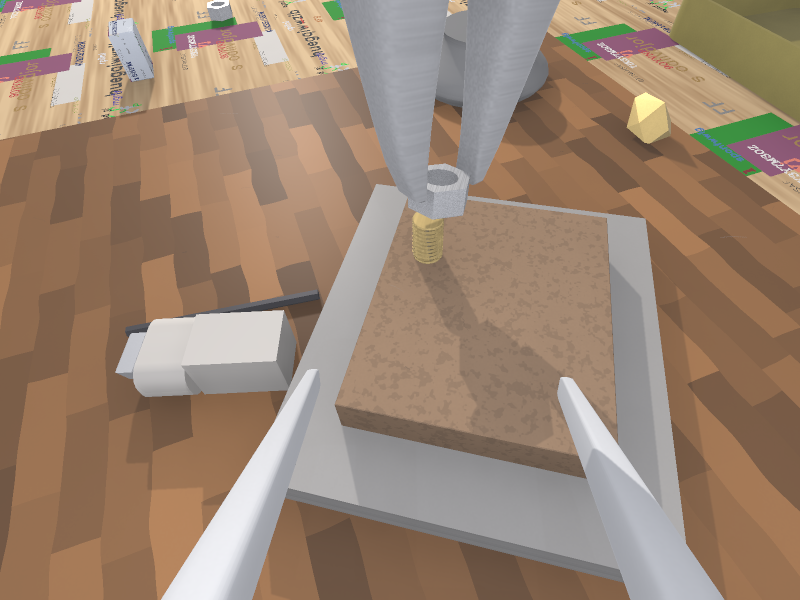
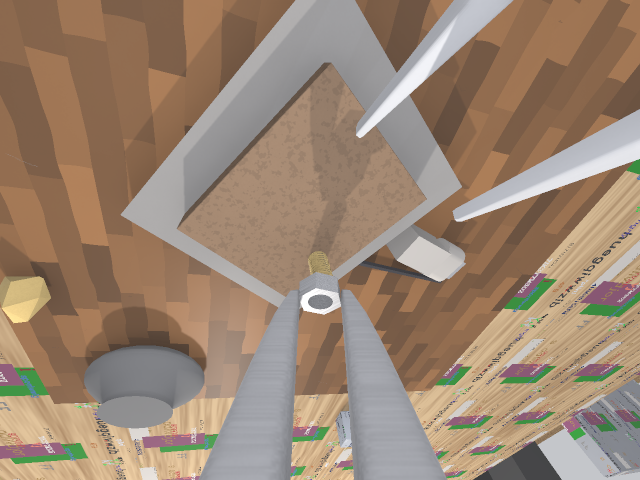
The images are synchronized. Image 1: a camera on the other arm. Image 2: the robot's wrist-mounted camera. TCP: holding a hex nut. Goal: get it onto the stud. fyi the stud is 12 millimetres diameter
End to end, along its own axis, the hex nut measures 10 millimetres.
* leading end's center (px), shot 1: (437,204)
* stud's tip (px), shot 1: (428,218)
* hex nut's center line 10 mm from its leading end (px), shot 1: (440,177)
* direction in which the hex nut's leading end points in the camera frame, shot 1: [-0.03, 0.75, 0.66]
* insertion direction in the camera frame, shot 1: [0.02, 0.61, 0.79]
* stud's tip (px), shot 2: (322,279)
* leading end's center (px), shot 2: (320,285)
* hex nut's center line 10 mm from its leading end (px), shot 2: (320,301)
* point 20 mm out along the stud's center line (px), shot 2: (329,307)
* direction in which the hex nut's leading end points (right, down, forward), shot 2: [0.00, -0.66, 0.75]
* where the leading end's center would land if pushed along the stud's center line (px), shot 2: (318,276)
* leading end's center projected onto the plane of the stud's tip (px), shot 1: (437,218)

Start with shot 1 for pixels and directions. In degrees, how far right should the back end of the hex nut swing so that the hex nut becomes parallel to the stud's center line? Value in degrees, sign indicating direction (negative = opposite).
-3

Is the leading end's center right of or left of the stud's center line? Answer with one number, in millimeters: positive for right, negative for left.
+3.3

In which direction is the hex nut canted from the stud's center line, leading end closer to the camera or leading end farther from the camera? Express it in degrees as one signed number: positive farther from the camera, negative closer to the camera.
-11

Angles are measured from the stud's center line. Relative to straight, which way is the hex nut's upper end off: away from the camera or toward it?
Its upper end is off away from the camera.

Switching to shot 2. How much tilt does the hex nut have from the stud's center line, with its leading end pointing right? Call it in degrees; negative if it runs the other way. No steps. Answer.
+10

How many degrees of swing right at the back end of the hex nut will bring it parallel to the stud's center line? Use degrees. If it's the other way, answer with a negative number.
+10
